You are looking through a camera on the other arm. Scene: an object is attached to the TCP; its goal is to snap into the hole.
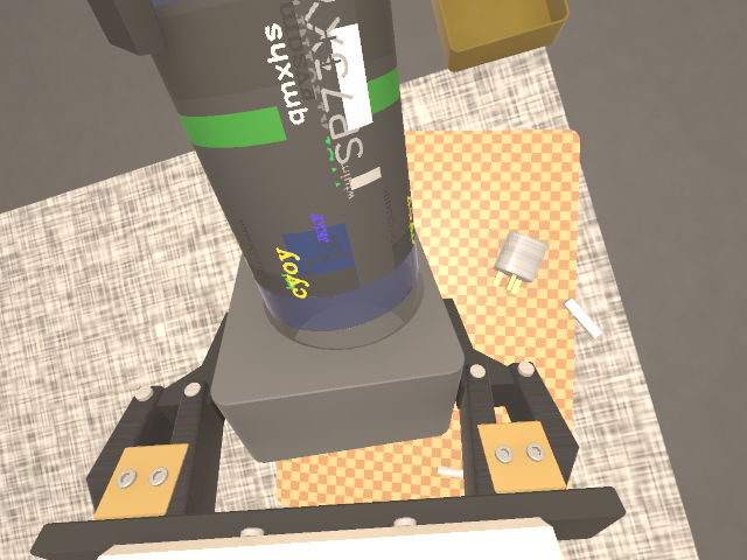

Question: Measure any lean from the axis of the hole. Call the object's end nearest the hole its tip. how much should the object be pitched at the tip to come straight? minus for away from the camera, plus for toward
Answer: -6°
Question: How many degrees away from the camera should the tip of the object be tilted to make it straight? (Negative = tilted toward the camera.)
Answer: 6°
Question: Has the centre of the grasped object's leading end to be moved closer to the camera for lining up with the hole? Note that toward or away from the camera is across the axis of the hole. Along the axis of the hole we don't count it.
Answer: no
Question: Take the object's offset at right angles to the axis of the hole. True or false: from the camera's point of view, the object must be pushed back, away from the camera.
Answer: True
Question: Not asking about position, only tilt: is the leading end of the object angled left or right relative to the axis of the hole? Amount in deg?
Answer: right, 6°
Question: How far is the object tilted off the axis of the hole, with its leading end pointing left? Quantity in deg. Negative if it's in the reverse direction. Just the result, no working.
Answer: -6
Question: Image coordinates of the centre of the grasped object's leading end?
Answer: (342, 279)
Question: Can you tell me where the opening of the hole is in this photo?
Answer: (343, 284)
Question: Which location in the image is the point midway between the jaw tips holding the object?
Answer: (271, 25)
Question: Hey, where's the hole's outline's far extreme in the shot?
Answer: (337, 241)
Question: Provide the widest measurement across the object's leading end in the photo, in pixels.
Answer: 142 px
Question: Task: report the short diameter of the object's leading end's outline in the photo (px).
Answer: 84 px
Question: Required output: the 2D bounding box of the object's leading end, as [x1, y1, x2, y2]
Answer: [273, 241, 412, 330]
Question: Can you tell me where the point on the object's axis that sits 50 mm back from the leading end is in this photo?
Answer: (302, 132)
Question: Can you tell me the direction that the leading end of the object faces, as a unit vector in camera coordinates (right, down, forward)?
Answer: [0.16, 0.78, 0.60]
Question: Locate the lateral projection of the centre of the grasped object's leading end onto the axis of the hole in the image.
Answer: (342, 271)
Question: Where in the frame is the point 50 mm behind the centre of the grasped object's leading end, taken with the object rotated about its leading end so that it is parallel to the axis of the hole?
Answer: (322, 135)
